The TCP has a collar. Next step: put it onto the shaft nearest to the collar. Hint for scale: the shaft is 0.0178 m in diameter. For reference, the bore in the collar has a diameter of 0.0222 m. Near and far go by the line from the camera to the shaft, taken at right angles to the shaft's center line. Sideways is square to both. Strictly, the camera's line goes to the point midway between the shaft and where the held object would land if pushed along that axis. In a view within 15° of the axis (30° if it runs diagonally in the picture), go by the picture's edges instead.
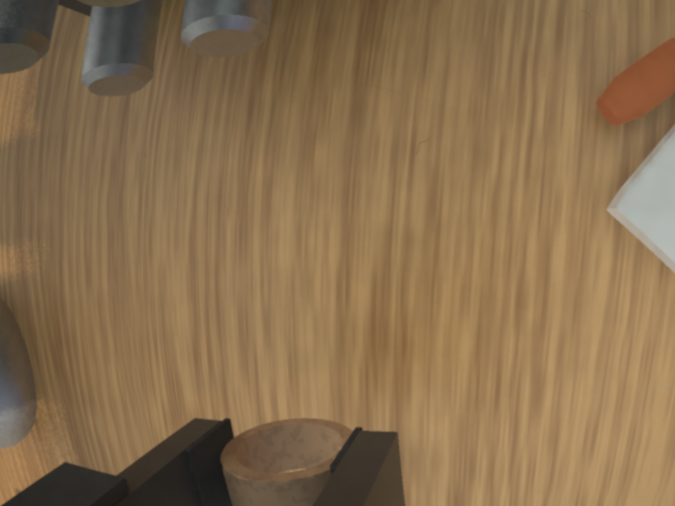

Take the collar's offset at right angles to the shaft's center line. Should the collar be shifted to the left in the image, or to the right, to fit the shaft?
It should be shifted to the left.

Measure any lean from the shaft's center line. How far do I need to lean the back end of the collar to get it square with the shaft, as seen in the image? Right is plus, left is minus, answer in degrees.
2°
